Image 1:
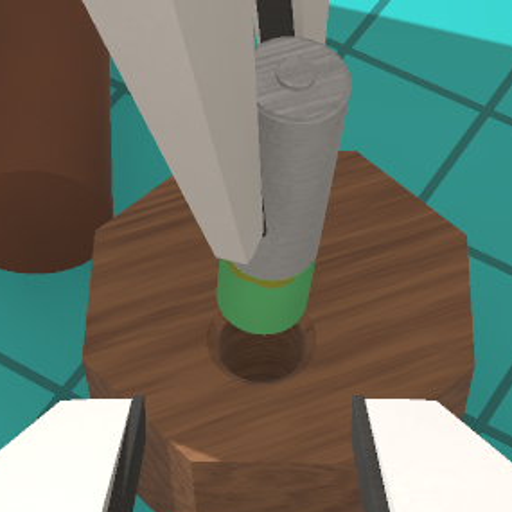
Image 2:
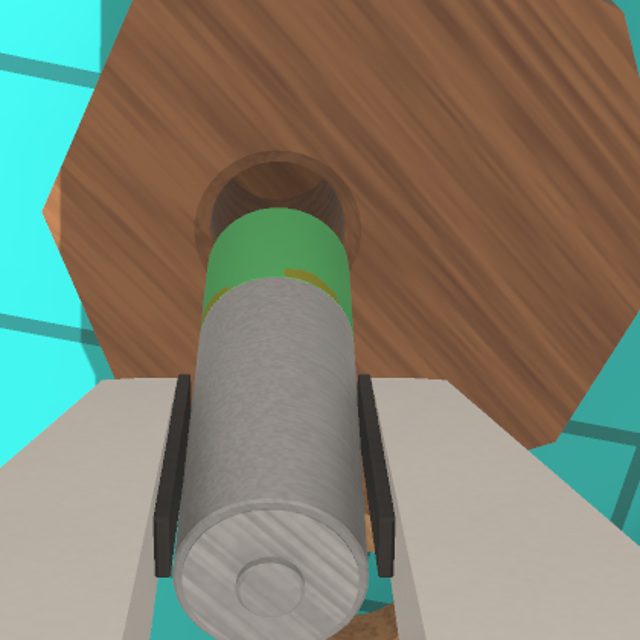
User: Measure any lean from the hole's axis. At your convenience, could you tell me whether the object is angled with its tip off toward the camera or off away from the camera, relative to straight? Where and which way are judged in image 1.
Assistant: Away
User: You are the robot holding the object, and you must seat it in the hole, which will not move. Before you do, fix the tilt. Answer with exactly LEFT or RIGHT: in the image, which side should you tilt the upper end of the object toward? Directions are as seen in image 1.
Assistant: LEFT
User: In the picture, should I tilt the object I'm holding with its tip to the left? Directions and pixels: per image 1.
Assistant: No
